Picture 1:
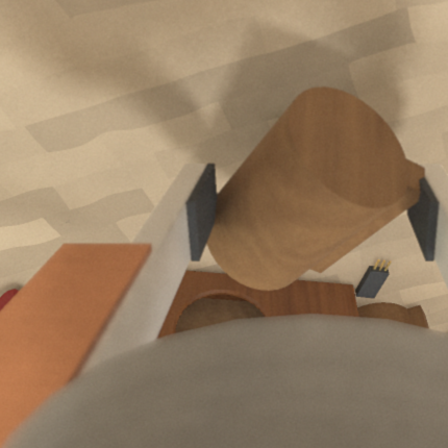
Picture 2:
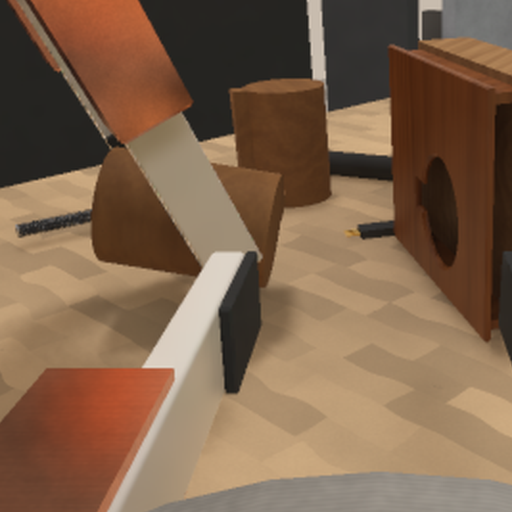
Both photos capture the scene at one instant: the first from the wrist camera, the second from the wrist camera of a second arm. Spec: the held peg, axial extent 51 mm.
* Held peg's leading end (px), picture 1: (257, 236)
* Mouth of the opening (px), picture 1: (225, 331)
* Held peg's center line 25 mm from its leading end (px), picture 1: (298, 196)
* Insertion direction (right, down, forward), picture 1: [-0.25, 0.71, 0.66]
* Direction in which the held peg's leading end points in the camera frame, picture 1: [-0.53, 0.49, 0.69]
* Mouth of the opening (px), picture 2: (438, 212)
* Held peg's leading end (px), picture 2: (274, 231)
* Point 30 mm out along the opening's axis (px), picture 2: (349, 223)
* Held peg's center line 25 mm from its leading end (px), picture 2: (195, 218)
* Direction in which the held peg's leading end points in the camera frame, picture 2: [0.99, 0.16, 0.05]
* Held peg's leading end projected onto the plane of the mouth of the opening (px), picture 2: (436, 211)
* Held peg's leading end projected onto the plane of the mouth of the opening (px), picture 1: (230, 331)
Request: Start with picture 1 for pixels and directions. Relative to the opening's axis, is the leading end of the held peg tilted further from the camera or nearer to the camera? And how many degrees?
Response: 8 deg further
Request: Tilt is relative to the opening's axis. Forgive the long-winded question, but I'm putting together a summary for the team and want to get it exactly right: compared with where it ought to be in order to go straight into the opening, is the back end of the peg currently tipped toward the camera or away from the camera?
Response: Toward
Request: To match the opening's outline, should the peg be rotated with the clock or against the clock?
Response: against
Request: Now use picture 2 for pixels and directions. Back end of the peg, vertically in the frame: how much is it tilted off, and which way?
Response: 16°, up
